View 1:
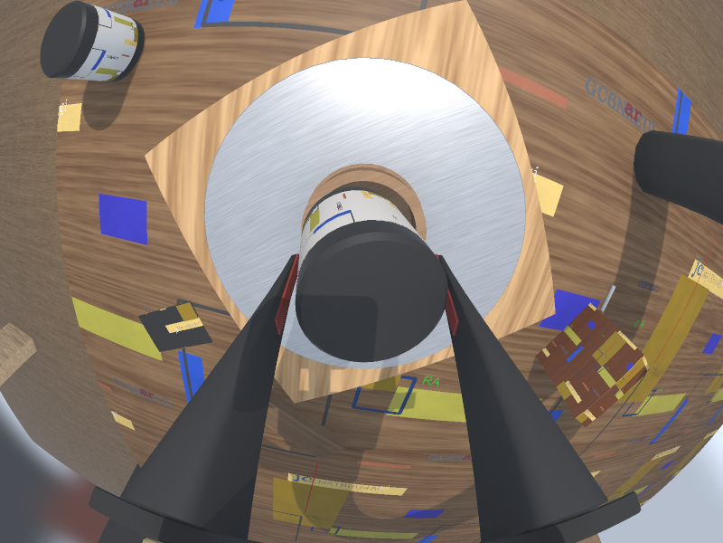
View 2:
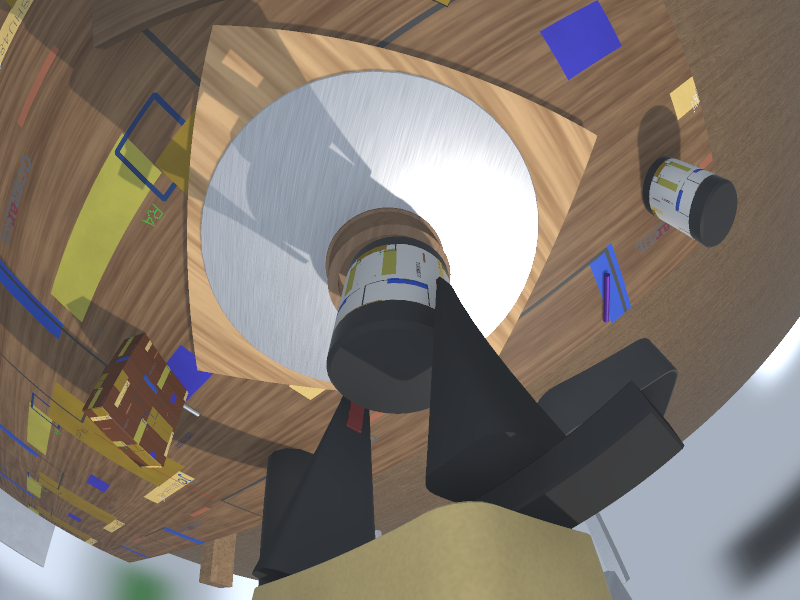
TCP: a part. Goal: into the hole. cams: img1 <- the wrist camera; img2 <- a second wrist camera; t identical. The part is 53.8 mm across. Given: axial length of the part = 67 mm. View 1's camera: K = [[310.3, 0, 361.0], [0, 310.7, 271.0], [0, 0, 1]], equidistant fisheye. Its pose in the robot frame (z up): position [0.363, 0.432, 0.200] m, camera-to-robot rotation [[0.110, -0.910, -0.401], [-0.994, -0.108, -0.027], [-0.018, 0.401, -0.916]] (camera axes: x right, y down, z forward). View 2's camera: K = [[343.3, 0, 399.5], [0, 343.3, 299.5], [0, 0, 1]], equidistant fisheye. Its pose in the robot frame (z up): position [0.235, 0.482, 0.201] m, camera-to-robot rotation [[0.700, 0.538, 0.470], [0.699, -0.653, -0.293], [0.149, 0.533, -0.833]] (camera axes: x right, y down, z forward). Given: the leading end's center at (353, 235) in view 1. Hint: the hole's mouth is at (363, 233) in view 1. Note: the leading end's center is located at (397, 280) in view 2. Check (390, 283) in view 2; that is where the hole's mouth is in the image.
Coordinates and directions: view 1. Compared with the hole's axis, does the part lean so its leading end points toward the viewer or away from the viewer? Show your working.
Leading end at (353, 235)
50 mm back along its center line: (367, 283)
If it were straight, that would be at (347, 275)
The difference has a component of 7.8 px away from the viewer
At about 2.39 px/mm, that's 7.8 / 2.39 = 3.3 mm
Its back end leans asin(3.3 / 50) = 4° that way, so its leading end points toward the viewer
=> Toward
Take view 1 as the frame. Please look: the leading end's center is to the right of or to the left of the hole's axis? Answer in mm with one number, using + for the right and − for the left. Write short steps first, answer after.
Leading end at (353, 235), hole at (363, 233)
Gap along the axis ≈ 4.5 mm
Pushed straight in, it lands at (353, 233)
Its miss has a component of 10.2 px to the left
Scale that way ≈ 1.86 px/mm
Offset = 10.2 / 1.86 = 5.5 mm
=> -5.5
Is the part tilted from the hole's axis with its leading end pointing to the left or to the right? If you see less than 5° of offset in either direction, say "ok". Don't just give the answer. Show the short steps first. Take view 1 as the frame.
Leading end at (353, 235)
50 mm back along its center line: (367, 283)
If it were straight, that would be at (347, 275)
The difference has a component of 21.1 px to the right
At about 2.64 px/mm, that's 21.1 / 2.64 = 8.0 mm
Its back end leans asin(8.0 / 50) = 9° that way, so its leading end points to the left
=> Left
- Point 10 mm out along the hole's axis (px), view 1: (363, 239)
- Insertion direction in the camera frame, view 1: [0.02, -0.40, 0.92]
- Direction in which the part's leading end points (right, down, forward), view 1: [-0.14, -0.47, 0.87]
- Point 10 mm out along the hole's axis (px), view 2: (392, 292)
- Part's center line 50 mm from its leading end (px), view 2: (396, 346)
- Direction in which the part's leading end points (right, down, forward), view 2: [0.01, -0.60, 0.80]
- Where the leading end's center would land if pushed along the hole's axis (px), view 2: (396, 276)
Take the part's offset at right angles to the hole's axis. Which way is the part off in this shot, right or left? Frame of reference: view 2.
It's off to the right.
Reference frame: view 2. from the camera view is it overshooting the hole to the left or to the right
to the right
